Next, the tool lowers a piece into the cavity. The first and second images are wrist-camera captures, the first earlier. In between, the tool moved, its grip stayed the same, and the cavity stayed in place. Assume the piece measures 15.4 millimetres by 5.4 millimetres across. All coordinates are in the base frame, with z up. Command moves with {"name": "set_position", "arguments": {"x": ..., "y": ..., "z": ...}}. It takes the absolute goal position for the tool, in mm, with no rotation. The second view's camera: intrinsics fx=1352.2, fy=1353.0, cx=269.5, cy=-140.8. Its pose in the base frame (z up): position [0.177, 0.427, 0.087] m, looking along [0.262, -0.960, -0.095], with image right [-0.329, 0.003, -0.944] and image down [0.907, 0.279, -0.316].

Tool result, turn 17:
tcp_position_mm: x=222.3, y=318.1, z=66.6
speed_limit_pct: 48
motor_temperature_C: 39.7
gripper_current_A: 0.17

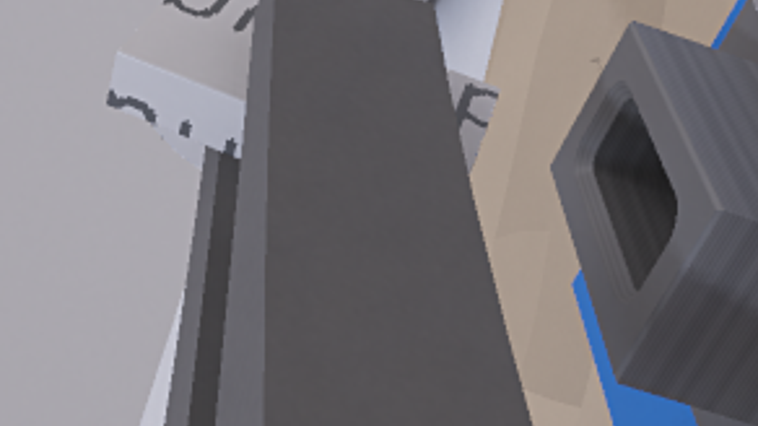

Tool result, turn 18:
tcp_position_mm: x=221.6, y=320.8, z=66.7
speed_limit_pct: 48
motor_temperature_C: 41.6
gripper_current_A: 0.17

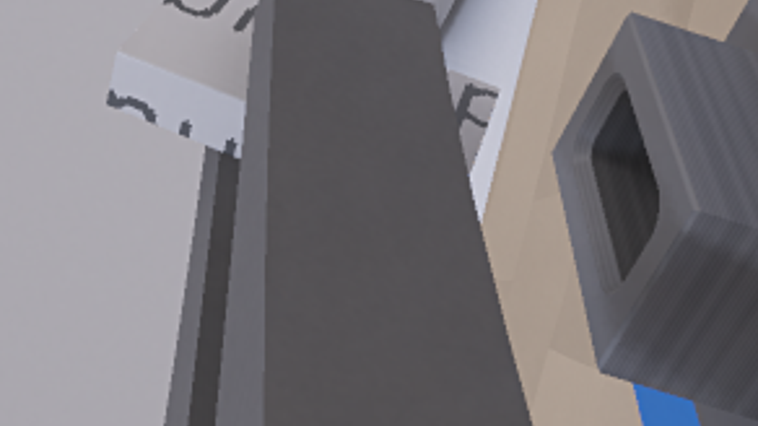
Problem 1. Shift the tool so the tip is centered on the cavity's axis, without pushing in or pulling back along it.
{"name": "set_position", "arguments": {"x": 222.0, "y": 314.5, "z": 66.7}}

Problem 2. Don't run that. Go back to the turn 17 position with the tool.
{"name": "set_position", "arguments": {"x": 222.3, "y": 318.1, "z": 66.6}}
